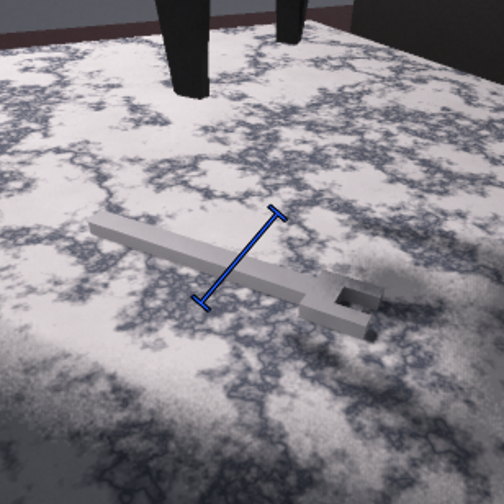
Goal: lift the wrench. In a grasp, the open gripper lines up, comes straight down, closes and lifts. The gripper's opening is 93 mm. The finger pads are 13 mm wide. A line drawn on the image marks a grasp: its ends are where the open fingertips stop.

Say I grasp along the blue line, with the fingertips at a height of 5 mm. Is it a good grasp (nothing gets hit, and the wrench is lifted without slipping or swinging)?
Yes
